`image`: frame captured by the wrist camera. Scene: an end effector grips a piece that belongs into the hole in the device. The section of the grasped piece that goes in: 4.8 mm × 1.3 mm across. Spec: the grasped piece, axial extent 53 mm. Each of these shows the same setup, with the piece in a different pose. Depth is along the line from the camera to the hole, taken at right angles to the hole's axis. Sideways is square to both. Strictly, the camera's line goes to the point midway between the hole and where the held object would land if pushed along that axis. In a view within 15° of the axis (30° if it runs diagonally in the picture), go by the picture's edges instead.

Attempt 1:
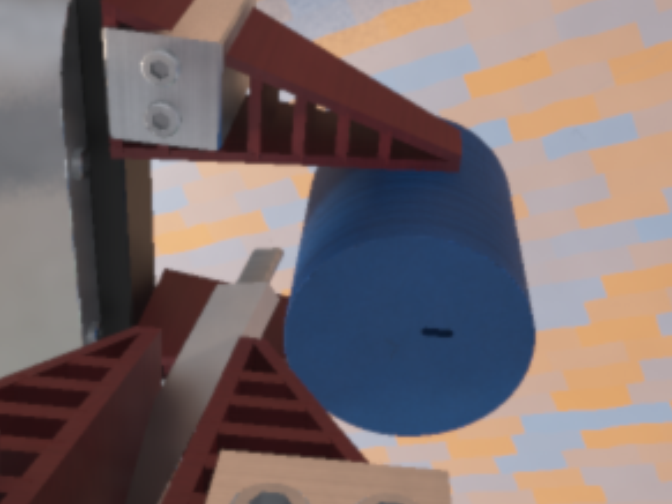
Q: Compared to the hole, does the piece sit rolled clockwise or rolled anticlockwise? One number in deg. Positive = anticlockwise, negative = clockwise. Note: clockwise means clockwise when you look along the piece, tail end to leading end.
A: 25

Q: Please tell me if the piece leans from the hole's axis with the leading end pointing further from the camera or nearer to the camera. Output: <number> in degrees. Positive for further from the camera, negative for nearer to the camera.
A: -17

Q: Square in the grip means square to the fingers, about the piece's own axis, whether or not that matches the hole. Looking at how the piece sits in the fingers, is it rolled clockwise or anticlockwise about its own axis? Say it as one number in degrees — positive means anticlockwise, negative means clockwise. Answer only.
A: 27

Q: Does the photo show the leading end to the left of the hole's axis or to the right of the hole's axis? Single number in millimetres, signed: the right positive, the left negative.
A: -25
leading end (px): (268, 251)
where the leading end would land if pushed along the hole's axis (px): (280, 204)
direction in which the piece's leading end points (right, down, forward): [0.27, -0.73, 0.63]
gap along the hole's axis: 12 mm

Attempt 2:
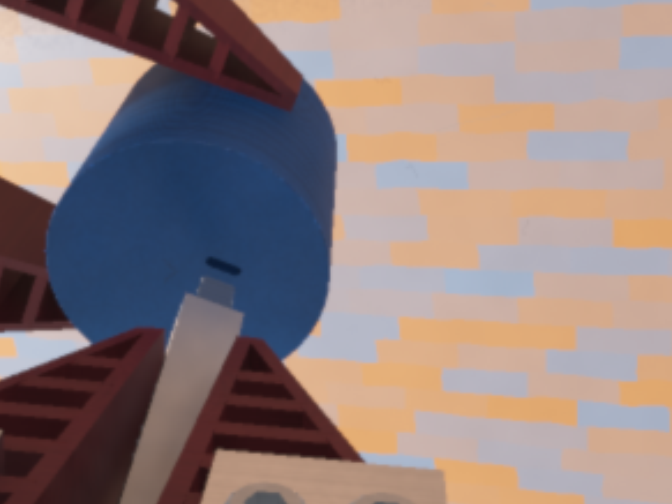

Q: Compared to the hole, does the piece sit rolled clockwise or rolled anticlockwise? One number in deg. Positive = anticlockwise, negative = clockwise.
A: 0

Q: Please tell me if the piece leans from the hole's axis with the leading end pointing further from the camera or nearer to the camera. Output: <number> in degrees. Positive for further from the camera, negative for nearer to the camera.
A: 0

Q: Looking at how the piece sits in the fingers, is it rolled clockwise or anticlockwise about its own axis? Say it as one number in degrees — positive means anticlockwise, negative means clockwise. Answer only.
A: -19

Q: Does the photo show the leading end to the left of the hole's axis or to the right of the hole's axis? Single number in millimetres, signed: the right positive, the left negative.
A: 0
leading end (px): (218, 284)
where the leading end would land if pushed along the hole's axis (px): (223, 266)
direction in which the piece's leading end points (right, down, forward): [-0.04, -0.50, 0.86]
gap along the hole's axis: 5 mm

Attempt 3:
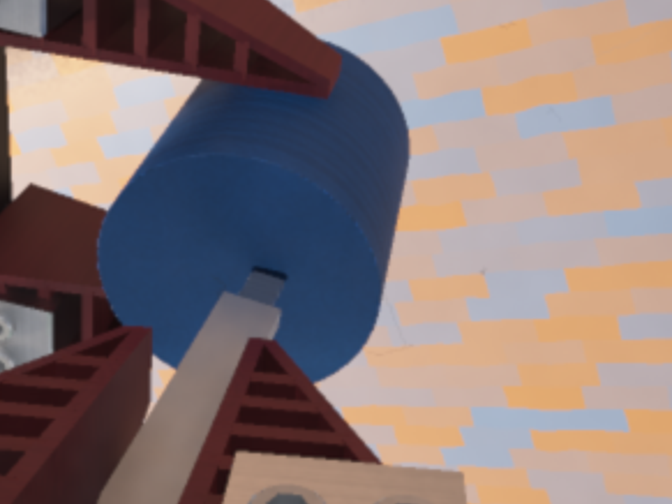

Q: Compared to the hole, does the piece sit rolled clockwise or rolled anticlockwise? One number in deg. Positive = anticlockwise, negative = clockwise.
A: -3

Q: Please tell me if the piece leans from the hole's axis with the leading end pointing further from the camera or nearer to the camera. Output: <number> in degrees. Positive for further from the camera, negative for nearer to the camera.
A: -2

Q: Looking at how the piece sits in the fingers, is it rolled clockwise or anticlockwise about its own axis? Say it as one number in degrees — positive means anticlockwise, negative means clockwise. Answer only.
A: -7

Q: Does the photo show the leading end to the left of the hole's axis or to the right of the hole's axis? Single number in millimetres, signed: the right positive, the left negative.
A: 0
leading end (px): (267, 279)
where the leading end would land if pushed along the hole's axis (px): (269, 274)
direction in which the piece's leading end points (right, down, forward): [0.19, -0.55, 0.81]
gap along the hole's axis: 1 mm

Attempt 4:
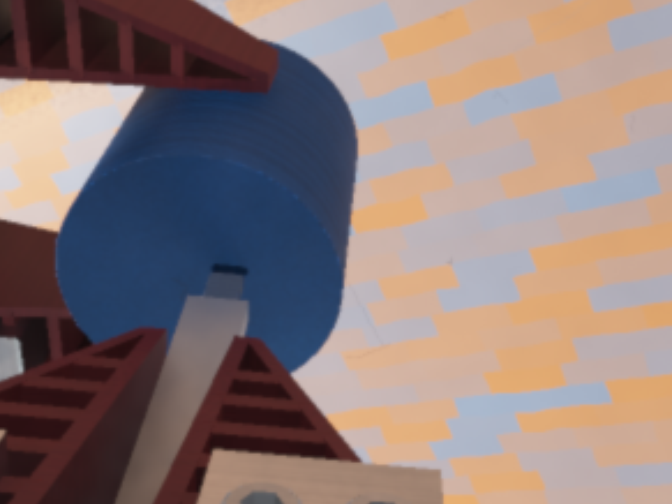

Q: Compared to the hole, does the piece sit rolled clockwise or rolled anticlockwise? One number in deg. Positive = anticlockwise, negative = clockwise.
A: 0

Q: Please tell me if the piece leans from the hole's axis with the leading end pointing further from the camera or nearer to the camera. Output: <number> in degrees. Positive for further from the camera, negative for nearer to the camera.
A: 0

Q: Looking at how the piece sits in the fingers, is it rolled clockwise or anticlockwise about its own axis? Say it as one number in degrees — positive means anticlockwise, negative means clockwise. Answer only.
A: 0

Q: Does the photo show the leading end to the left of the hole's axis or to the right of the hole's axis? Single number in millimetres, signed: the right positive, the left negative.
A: 0
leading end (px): (227, 277)
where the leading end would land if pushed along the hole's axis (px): (229, 270)
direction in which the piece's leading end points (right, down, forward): [0.01, -0.55, 0.83]
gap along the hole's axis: 2 mm

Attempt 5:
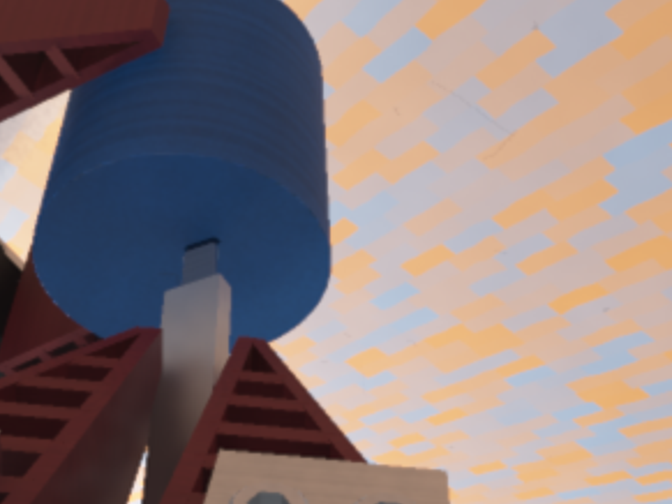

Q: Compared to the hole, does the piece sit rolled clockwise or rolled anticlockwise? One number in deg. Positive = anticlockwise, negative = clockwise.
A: 0

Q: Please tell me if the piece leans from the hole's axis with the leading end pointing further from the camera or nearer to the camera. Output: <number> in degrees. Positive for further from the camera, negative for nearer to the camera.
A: 0

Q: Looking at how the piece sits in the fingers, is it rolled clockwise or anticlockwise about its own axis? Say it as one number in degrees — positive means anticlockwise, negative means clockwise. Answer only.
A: 26

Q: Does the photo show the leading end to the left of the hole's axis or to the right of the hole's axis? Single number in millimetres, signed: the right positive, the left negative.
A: 0
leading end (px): (201, 250)
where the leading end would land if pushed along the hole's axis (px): (201, 245)
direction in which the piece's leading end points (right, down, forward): [-0.09, -0.73, 0.68]
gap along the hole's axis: 1 mm

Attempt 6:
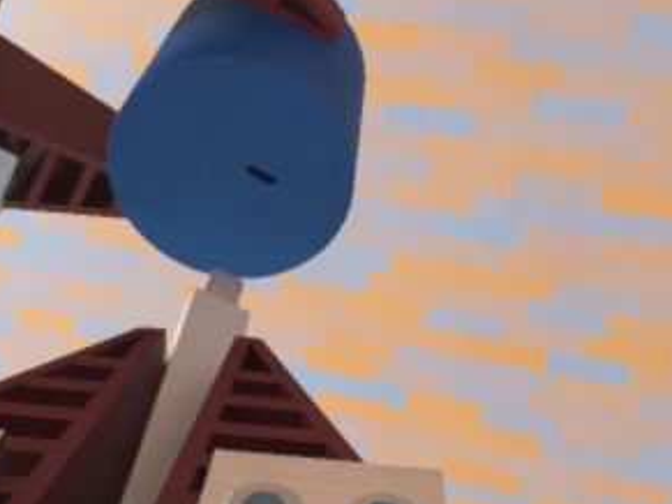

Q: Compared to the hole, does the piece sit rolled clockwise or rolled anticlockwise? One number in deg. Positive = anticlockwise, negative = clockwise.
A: 1

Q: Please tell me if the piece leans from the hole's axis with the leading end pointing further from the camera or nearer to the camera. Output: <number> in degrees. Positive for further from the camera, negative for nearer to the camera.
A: 0

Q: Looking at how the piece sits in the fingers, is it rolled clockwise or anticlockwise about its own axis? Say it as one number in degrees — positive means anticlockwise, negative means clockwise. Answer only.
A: -24

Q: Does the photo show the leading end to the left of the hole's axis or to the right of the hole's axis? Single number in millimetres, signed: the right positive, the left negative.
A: -1
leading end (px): (227, 277)
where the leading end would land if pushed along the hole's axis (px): (256, 179)
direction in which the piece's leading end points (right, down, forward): [0.01, -0.55, 0.83]
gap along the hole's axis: 28 mm

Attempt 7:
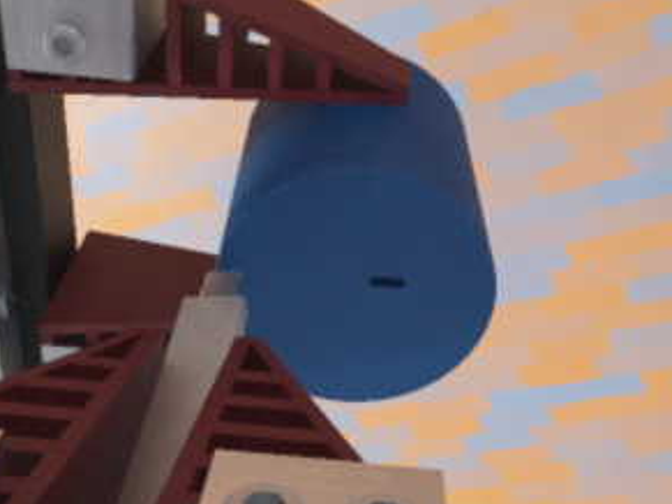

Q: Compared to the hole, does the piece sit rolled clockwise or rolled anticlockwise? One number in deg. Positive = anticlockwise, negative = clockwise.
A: 9

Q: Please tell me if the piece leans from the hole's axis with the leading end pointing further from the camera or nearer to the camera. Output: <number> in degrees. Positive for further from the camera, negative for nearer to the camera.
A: -1

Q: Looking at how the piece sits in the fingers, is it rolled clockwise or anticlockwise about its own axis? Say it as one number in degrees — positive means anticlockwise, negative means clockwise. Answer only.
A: 9

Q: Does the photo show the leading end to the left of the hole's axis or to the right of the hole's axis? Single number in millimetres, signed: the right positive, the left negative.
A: -22
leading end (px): (224, 274)
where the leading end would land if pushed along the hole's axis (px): (225, 268)
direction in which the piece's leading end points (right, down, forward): [0.00, -0.57, 0.82]
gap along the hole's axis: 1 mm
